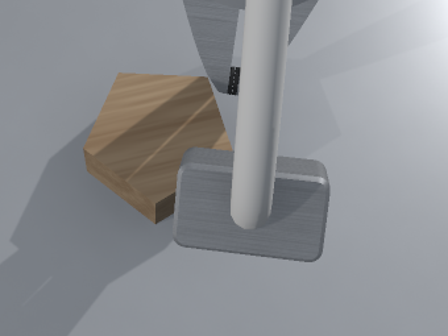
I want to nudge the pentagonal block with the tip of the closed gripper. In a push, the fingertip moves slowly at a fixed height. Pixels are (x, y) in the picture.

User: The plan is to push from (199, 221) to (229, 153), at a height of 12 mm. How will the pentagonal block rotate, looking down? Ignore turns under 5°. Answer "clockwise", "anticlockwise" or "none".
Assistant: anticlockwise
